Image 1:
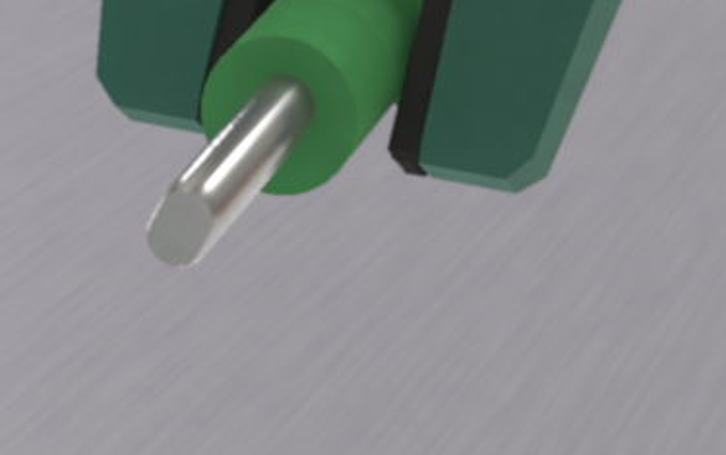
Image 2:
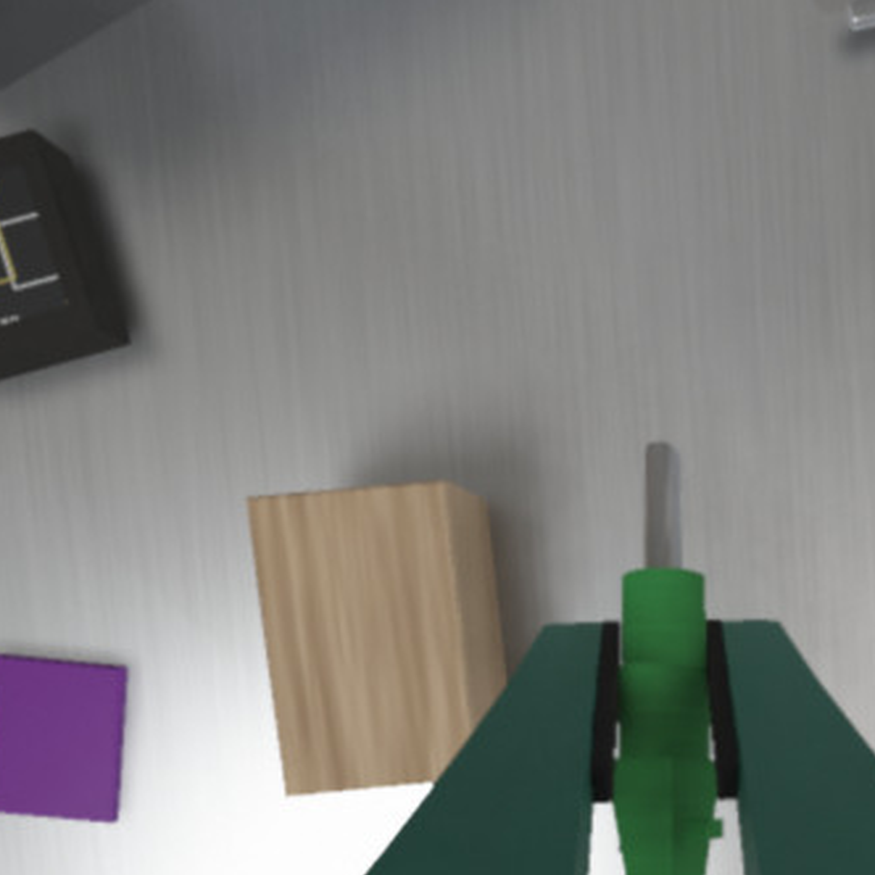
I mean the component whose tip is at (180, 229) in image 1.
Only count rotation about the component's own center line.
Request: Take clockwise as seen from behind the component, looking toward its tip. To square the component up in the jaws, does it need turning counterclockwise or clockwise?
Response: clockwise
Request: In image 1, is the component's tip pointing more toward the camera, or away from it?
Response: toward
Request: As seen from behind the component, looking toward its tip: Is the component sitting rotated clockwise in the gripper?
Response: no
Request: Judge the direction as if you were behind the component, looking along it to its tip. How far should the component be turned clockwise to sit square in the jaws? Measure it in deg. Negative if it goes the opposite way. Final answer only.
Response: 24.6
